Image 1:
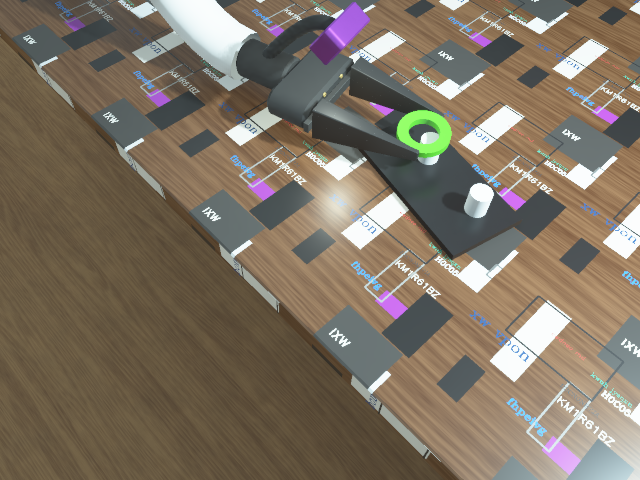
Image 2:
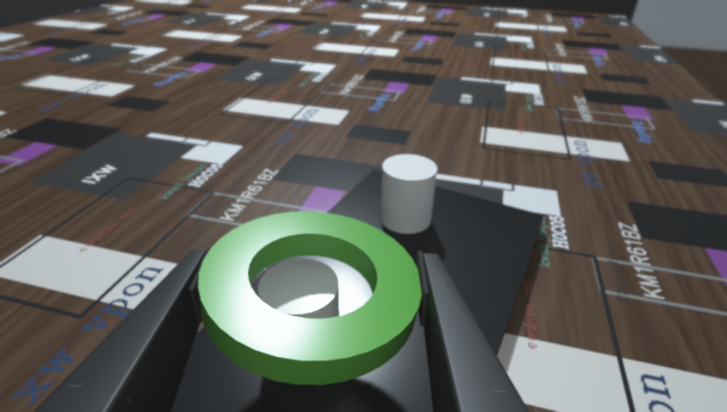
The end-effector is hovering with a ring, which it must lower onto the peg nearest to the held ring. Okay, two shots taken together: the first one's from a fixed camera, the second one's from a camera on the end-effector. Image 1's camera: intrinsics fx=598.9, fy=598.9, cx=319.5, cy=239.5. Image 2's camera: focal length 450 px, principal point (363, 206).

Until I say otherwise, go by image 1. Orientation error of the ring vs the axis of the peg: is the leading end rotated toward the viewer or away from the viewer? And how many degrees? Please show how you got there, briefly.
Leading end at (423, 136)
10 mm back along its center line: (424, 130)
If it were straight, that would be at (424, 129)
The difference has a component of 0.8 px toward the viewer
At about 0.71 px/mm, that's 0.8 / 0.71 = 1.1 mm
Its rear end leans asin(1.1 / 10) = 6° that way, so its leading end points away from the viewer
Answer: 6° away
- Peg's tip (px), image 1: (432, 139)
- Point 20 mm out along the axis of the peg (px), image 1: (435, 125)
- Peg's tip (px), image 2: (298, 284)
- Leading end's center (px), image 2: (311, 294)
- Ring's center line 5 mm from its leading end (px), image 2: (313, 279)
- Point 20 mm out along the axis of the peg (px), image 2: (293, 225)
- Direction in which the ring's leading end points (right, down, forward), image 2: [-0.12, 0.84, 0.52]
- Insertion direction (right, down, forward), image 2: [-0.02, 0.84, 0.55]
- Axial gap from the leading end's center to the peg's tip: 4.5 mm
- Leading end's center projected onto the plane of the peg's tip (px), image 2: (312, 307)
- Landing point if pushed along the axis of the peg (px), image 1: (422, 139)
